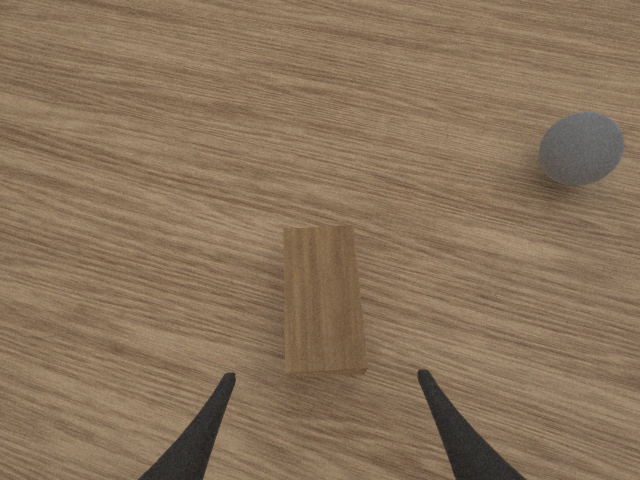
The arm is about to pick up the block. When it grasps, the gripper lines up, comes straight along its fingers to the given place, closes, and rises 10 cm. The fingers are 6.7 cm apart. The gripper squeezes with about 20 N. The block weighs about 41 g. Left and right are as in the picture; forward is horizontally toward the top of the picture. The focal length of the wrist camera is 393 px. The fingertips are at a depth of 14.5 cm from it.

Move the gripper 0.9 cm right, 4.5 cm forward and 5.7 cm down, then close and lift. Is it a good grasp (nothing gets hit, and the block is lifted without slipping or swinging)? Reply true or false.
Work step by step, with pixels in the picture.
Open fingertips: (282, 306) and (404, 304)
Their height above the table: 1.3 cm
Way in: clear.
The fingers overlap it by 1.3 cm from their tips.
Width at the pads: 4.1 cm
Once gripped, the pads press on it about 5° from head-on.
Weight: about 41 g
Center of mass: (322, 298)
The pads can hold that.
Answer: true
